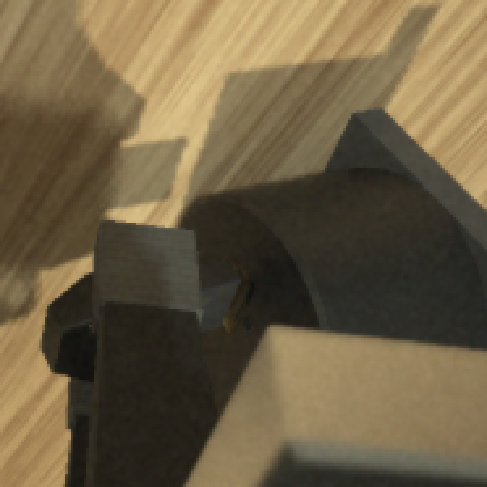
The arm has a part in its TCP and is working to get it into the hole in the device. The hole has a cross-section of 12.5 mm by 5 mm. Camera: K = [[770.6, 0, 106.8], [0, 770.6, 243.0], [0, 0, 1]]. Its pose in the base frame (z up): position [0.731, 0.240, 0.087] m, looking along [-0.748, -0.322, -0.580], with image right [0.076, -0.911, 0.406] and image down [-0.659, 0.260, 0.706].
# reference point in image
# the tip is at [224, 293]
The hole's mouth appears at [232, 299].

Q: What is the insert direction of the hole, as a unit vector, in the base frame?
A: [-0.10, -0.99, 0.00]
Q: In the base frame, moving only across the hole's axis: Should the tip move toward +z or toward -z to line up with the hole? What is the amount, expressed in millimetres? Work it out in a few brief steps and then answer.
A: Move toward the bottom of the picture ≈ 1.3 mm, along [-0.54, 0.06, 0.84]
Move further from the camera ≈ 3.5 mm, along [-0.84, 0.09, -0.54]
z: 1.3 × 0.84 + 3.5 × -0.54 = -0.8 mm
Final answer: -z, 0.8 mm
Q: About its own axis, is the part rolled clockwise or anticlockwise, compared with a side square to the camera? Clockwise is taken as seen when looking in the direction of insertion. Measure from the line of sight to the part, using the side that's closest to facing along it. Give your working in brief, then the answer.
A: Across its tip, its midline runs from [217, 283] to [231, 304]
Square to the camera, that would run from [220, 279] to [228, 307]
So it's rolled about 33° anticlockwise
Final answer: Anticlockwise
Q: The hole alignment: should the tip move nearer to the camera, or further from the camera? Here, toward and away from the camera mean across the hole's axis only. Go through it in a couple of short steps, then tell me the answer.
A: Tip at [224, 293], hole at [232, 299]
Gap along the axis ≈ 3.3 mm
Pushed straight in, it lands at [241, 289]
Its miss has a component of 11.7 px nearer to the camera
Scale that way ≈ 3.31 px/mm
Offset = 11.7 / 3.31 = 3.5 mm
Final answer: Further
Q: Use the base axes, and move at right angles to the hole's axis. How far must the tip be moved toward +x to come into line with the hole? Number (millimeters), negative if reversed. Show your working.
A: Move toward the bottom of the picture ≈ 1.3 mm, along [-0.54, 0.06, 0.84]
Move further from the camera ≈ 3.5 mm, along [-0.84, 0.09, -0.54]
x: 1.3 × -0.54 + 3.5 × -0.84 = -3.6 mm
Final answer: -3.6
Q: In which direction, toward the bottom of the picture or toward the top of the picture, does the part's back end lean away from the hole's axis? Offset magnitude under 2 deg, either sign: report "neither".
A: neither
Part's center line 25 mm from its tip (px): [80, 332]
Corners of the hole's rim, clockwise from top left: [236, 263], [252, 286], [229, 334], [214, 311]
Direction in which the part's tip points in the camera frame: [0.90, -0.20, 0.40]
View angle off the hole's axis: 59 deg
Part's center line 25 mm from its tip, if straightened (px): [79, 330]
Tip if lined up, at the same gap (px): [215, 304]
